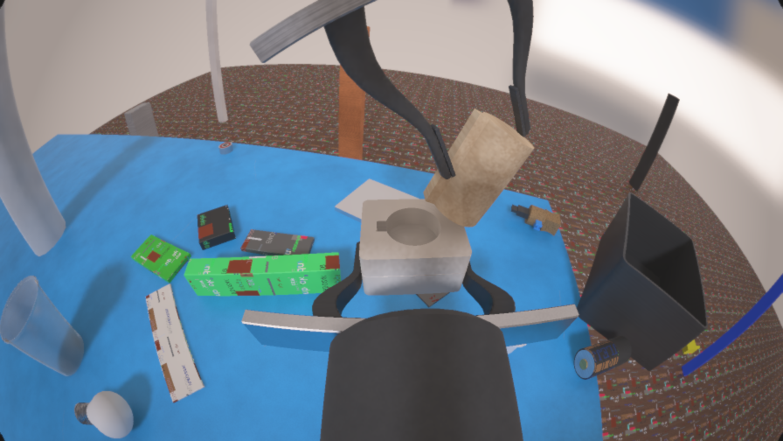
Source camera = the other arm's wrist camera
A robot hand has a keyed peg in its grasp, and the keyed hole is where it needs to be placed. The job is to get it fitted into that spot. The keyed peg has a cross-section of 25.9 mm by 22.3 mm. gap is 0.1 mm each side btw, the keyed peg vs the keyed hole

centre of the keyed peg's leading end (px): [455, 207]
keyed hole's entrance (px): [413, 225]
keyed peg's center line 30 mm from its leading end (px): [496, 148]
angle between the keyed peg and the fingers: 48°
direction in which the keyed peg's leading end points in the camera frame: [-0.41, 0.70, 0.59]
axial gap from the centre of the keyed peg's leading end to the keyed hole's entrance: 6 mm
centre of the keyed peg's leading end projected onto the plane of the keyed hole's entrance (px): [453, 217]
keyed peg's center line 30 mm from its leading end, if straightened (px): [466, 141]

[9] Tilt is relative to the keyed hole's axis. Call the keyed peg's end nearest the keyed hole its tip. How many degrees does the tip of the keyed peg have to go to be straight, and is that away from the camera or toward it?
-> 7°, away from the camera

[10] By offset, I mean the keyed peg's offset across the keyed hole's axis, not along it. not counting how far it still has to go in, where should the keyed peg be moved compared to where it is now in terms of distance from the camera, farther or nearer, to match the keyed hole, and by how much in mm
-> nearer, 8 mm

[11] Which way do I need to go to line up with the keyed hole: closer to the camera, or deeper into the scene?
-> Closer to the camera.

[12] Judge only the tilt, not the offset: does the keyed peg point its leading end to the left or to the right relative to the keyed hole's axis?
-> left

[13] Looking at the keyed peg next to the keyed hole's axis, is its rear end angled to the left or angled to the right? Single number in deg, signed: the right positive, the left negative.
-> 23

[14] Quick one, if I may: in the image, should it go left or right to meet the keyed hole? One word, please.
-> left

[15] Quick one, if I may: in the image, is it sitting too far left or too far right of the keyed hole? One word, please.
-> right
